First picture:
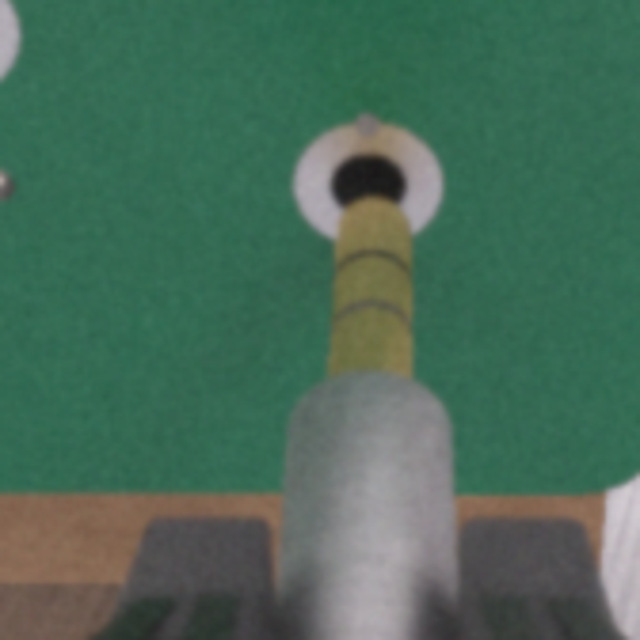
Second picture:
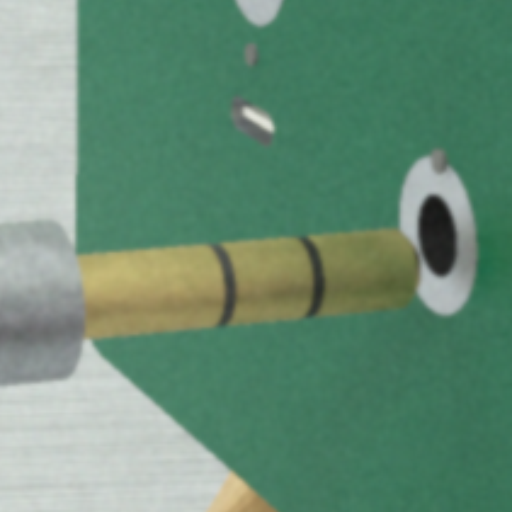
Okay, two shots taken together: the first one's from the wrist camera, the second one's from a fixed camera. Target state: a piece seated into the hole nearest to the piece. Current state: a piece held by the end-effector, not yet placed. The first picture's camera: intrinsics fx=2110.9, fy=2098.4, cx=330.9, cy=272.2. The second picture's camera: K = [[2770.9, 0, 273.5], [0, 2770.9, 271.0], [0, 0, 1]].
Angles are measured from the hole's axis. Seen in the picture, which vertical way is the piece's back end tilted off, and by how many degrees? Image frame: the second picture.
Up, 2°
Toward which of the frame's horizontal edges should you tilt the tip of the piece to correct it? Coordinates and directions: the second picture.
Toward the top edge
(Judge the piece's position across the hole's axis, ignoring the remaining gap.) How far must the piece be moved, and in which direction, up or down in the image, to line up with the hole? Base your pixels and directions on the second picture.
2.2 mm up
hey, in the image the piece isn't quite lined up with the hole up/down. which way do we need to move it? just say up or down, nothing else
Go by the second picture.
up
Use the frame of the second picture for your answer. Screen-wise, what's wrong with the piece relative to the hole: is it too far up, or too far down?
It's too far down on the screen.
